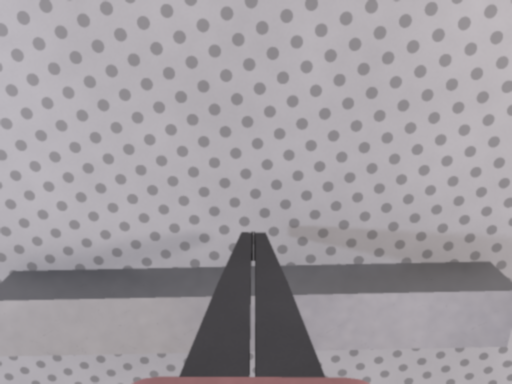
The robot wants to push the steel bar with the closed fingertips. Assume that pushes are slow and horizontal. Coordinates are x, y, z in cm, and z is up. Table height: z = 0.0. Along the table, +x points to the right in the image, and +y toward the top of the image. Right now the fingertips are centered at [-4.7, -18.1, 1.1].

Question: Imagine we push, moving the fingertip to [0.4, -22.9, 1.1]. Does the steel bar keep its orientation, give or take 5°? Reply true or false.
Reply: false

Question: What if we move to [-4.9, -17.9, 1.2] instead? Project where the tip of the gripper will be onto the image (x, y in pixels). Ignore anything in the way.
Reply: [248, 234]
